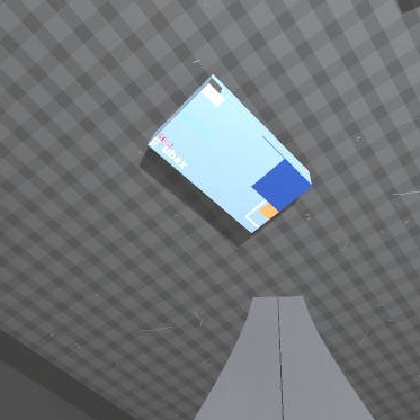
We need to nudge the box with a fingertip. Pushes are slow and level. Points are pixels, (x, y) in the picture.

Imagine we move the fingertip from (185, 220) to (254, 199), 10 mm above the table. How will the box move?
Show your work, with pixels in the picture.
In the picture, it goes mostly right.
The center of mass is at (233, 159).
The push's line passes below the center of mass.
Pushing right, below the center of mass, turns it counterclockwise.
Answer: It slides, and turns counterclockwise by about 25° (seen from above).
